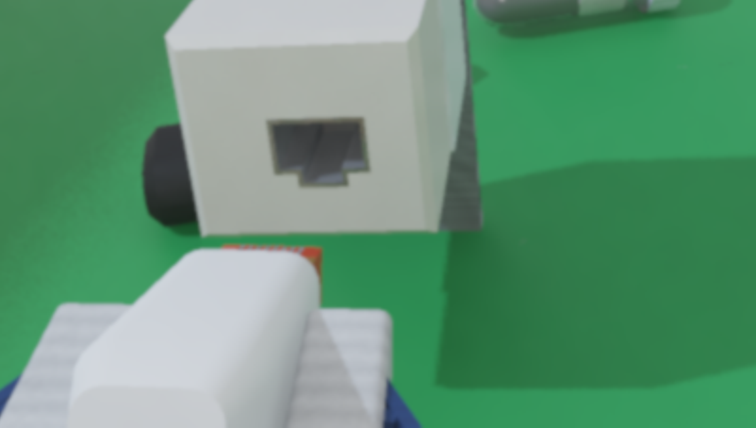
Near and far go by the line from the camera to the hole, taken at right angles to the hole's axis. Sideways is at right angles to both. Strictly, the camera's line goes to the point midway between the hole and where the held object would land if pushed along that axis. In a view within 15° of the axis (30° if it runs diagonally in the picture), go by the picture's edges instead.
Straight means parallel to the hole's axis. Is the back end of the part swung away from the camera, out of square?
No
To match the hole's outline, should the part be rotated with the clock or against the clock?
against
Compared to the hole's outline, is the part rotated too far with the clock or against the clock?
with
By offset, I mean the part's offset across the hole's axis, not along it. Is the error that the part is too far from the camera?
Yes
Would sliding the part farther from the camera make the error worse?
Yes
